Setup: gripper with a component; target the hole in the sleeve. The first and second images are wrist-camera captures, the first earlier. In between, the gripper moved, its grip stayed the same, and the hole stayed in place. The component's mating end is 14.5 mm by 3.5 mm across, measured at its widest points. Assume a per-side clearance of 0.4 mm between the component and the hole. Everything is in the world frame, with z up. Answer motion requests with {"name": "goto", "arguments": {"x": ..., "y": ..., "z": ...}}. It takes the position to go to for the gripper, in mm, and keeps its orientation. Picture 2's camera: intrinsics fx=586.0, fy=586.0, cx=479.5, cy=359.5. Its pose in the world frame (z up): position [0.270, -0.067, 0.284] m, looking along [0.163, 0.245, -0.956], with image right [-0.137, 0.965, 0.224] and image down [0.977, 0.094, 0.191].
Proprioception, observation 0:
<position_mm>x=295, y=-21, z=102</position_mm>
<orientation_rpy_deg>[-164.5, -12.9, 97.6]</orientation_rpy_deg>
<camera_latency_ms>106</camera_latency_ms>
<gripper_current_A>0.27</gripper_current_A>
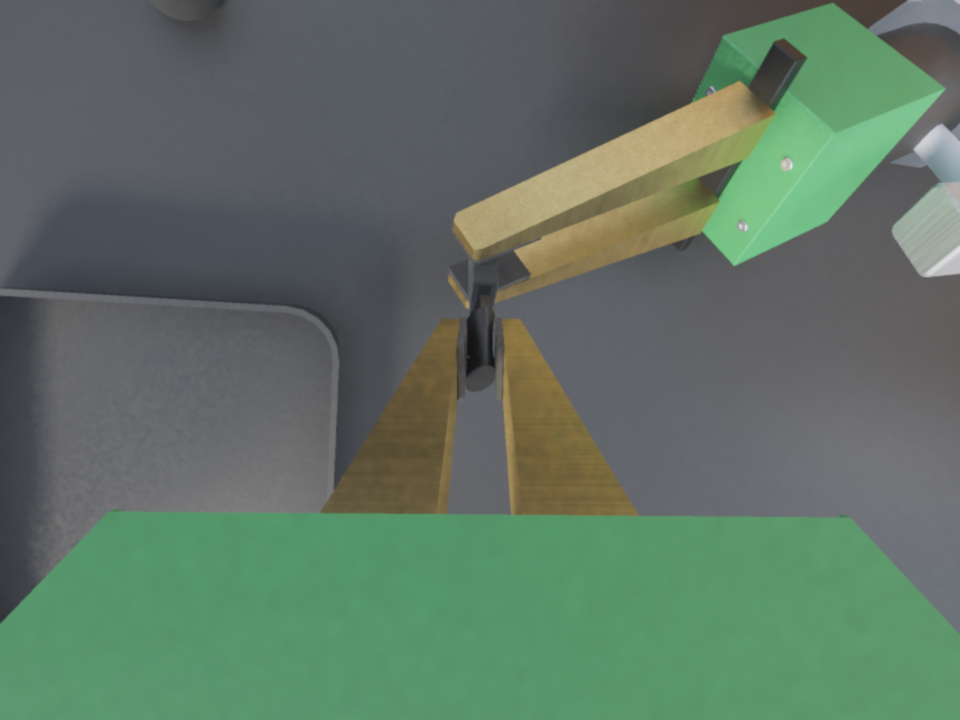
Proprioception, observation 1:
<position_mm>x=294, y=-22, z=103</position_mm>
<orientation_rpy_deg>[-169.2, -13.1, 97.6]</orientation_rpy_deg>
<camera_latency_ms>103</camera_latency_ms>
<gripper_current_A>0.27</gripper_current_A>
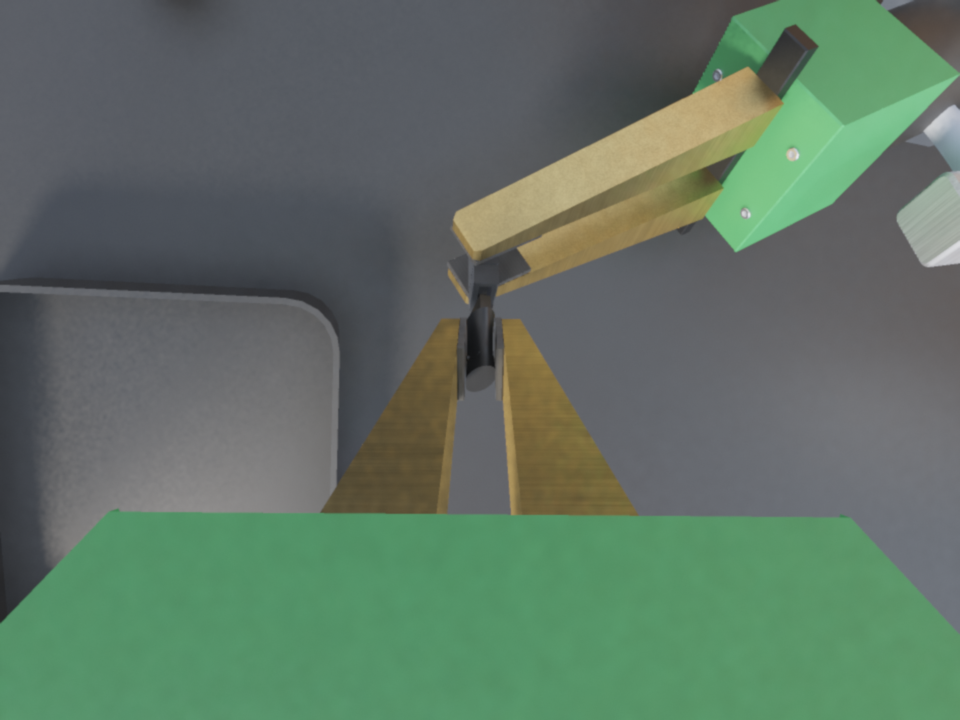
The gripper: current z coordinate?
103
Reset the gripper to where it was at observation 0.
{"name": "goto", "arguments": {"x": 295, "y": -21, "z": 102}}
